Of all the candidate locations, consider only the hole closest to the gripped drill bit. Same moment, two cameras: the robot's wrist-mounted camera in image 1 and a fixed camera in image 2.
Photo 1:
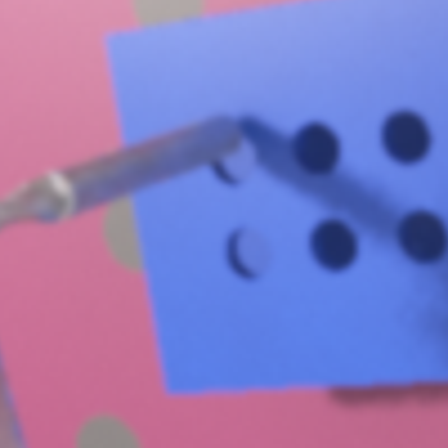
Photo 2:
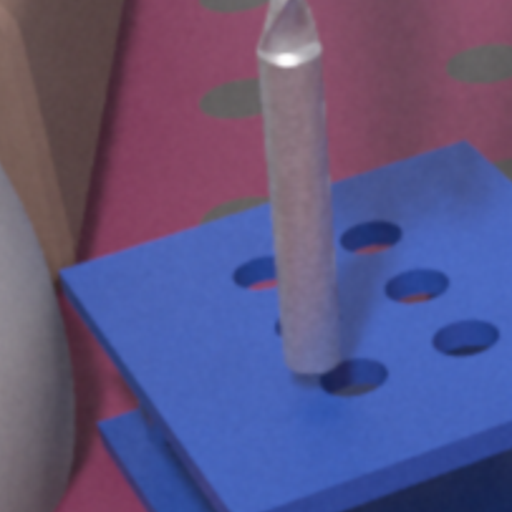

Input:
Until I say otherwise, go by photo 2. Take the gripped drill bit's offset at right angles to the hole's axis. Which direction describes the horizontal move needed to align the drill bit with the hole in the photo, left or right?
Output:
Right
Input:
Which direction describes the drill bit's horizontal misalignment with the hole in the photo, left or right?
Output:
Left
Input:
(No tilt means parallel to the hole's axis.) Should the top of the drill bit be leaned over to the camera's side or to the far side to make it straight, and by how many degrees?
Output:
To the far side, 4 degrees.
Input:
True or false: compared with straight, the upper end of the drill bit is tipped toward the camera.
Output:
True
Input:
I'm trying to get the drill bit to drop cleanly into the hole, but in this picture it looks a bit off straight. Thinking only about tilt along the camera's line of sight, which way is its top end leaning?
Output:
Toward the camera
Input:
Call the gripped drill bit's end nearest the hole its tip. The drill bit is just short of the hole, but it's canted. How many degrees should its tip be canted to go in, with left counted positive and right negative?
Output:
-5°
